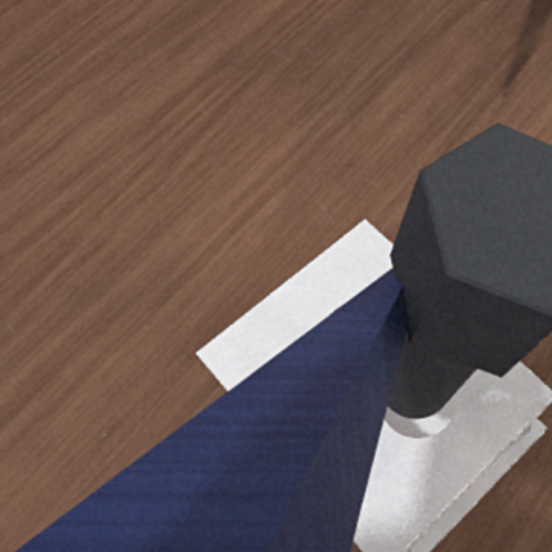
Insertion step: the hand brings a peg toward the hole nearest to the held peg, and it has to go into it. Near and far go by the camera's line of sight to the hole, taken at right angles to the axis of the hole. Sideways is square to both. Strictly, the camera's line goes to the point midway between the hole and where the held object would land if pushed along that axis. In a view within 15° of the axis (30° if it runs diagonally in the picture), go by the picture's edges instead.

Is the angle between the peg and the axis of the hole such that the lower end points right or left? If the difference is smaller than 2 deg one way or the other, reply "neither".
left
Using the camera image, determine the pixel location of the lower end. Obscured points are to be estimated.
(414, 383)
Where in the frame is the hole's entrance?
(419, 399)
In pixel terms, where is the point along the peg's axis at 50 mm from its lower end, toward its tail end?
(466, 305)
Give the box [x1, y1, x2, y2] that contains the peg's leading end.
[380, 351, 447, 416]
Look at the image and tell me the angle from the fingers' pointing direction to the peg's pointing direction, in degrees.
49 deg
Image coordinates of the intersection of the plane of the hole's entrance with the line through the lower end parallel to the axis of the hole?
(420, 399)
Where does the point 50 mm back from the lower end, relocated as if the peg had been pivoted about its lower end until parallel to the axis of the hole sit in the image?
(385, 301)
